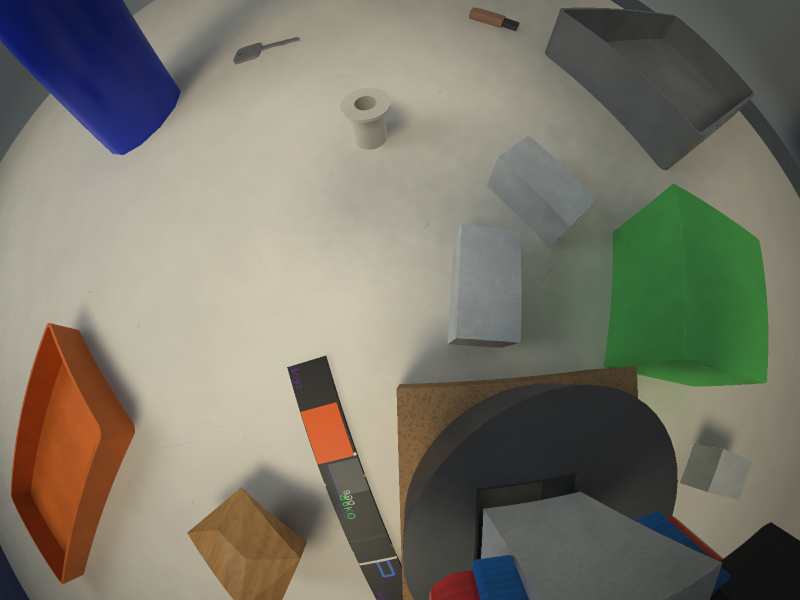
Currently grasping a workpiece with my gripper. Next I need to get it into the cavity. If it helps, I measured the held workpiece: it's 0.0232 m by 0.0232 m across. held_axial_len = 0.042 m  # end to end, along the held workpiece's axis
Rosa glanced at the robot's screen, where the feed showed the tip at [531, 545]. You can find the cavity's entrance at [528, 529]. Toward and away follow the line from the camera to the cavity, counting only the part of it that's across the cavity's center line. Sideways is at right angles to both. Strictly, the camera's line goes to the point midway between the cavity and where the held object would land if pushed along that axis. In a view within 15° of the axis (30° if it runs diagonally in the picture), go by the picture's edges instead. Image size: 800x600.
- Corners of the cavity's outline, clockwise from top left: [479, 491], [577, 475], [568, 557], [476, 576]
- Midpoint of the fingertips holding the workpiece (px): [562, 581]
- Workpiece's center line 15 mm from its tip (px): [557, 576]
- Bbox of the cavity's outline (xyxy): [476, 475, 577, 576]
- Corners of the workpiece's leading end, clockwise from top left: [483, 508], [580, 491], [570, 572], [478, 591]
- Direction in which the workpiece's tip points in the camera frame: [0.02, 0.26, 0.97]
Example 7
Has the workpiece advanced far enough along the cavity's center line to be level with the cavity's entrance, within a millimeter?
No
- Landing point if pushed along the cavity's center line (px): [521, 531]
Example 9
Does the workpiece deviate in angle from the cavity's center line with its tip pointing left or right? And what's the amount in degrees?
1 deg left
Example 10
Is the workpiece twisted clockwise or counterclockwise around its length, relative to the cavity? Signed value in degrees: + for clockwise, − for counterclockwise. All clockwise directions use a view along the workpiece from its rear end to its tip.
1
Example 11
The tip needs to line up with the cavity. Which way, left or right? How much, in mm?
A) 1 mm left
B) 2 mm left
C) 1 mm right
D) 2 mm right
D
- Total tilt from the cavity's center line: 2 deg
